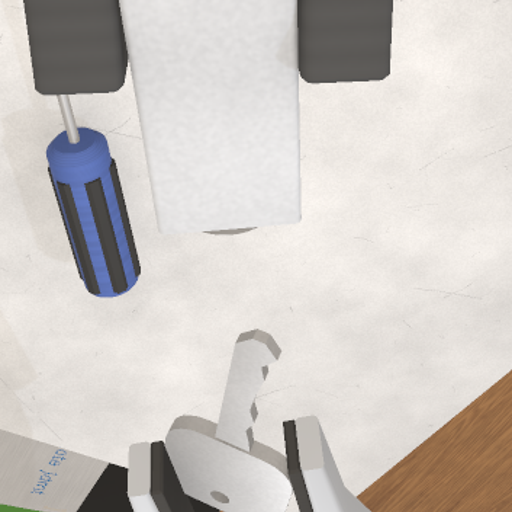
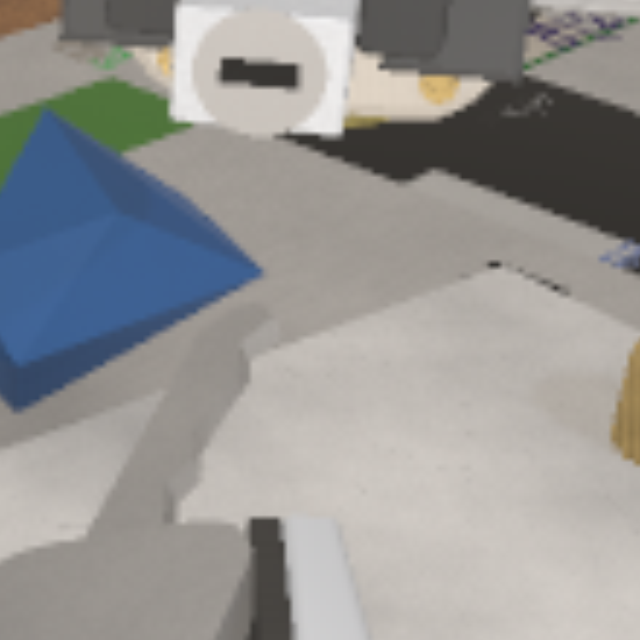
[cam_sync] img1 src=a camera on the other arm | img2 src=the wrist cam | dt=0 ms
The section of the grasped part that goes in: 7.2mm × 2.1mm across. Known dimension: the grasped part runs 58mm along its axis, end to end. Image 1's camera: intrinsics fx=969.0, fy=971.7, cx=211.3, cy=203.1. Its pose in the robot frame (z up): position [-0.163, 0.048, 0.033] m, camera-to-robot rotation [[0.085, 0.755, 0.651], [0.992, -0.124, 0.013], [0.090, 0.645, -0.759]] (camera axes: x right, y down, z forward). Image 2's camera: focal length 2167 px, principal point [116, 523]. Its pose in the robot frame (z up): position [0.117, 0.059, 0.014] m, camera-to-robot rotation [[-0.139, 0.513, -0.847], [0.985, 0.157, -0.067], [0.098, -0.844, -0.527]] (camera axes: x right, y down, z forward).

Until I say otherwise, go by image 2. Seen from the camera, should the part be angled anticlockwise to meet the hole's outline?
No
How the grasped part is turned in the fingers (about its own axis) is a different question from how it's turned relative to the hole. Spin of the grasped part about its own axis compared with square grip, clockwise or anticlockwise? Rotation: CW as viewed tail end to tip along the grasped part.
Anticlockwise
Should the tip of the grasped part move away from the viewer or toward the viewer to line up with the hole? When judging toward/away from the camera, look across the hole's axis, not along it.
Toward
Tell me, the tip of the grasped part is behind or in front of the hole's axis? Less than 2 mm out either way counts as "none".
Behind
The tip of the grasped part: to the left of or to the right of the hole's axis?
Right
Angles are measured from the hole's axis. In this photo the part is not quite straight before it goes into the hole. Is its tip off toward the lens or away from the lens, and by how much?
Toward the lens, 5°
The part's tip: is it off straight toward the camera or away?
Toward, by 5°.
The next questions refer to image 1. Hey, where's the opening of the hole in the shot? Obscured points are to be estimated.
[227, 196]
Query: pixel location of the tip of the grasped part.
[261, 336]
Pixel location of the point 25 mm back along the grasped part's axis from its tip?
[241, 417]
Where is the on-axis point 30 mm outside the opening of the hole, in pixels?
[241, 343]
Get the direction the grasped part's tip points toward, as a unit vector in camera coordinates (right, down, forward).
[0.10, -0.66, -0.74]
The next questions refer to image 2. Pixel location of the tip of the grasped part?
[251, 315]
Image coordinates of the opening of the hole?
[259, 73]
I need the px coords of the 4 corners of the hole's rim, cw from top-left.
[220, 57], [300, 64], [298, 90], [218, 82]
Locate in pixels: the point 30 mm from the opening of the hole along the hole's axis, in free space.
[227, 215]
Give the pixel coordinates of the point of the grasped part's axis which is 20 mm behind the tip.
[180, 449]
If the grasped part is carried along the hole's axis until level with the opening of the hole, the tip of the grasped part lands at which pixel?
[286, 131]
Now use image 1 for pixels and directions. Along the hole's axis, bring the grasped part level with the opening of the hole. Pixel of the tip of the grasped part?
[249, 162]
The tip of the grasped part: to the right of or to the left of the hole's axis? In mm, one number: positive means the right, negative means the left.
+3.1
